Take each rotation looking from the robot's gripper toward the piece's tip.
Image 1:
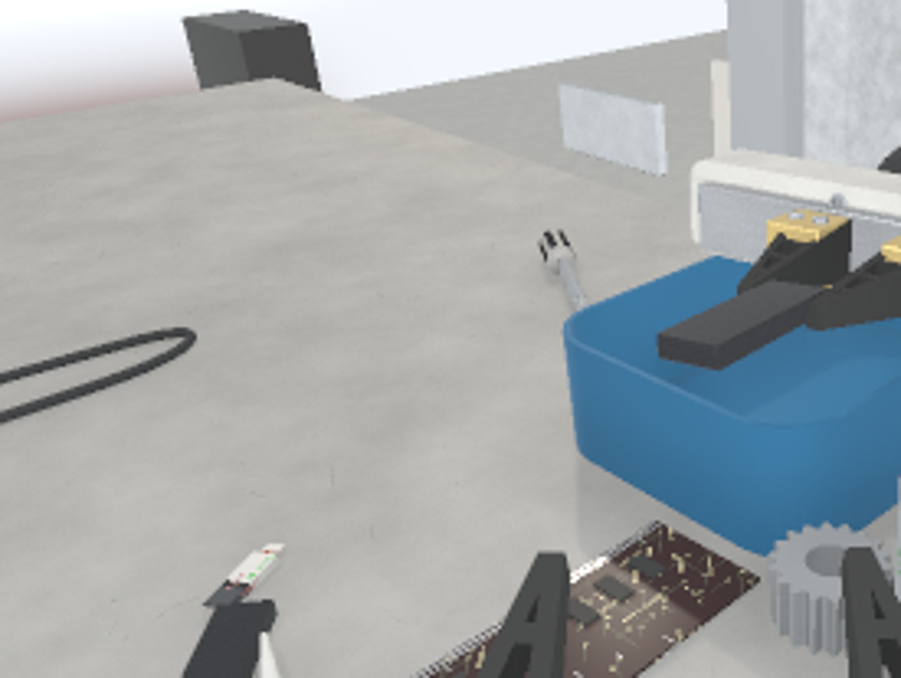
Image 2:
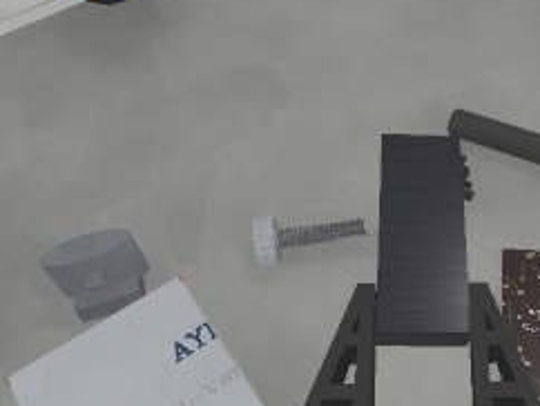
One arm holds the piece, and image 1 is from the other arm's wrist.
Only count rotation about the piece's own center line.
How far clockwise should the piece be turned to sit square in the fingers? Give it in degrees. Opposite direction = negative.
-5
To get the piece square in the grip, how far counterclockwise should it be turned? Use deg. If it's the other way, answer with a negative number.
5
